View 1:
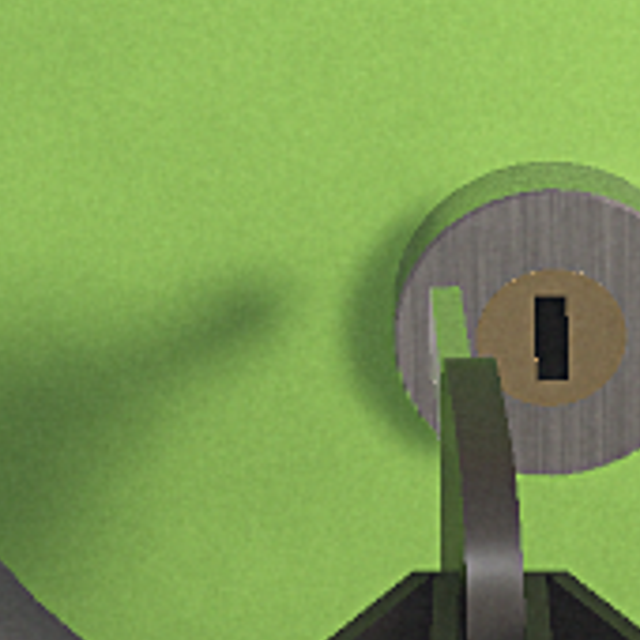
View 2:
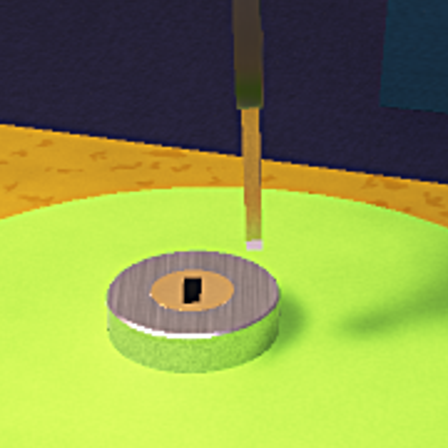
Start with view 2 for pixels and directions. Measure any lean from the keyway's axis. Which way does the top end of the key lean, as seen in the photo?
Left

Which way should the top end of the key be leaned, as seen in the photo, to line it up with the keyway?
Right

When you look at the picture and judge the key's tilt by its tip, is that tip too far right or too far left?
The tip is too far right.

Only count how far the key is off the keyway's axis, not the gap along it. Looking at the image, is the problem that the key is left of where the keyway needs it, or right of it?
It's right of it.

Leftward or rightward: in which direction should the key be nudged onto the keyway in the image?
Leftward

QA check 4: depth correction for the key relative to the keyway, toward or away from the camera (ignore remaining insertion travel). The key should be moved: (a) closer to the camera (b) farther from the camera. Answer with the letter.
b

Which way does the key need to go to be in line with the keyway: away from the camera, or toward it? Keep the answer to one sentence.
It needs to go away from the camera.

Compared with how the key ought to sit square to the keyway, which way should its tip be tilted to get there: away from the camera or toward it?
Away from the camera

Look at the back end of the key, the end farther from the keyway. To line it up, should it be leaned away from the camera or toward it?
Toward it

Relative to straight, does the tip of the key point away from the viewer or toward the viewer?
toward
